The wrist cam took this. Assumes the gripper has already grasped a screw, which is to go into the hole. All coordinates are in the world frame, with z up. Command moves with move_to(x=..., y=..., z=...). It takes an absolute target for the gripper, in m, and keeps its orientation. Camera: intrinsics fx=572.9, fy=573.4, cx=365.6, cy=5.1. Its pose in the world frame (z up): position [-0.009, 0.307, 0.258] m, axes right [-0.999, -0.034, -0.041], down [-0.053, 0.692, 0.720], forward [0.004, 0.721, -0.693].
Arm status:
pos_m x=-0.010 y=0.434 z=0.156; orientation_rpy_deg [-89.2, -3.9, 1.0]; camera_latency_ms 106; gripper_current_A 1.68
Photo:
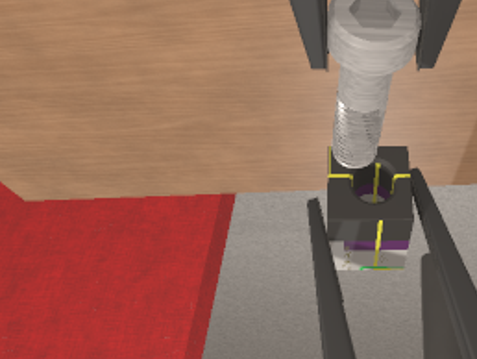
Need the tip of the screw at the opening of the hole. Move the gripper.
move_to(x=-0.018, y=0.462, z=0.153)
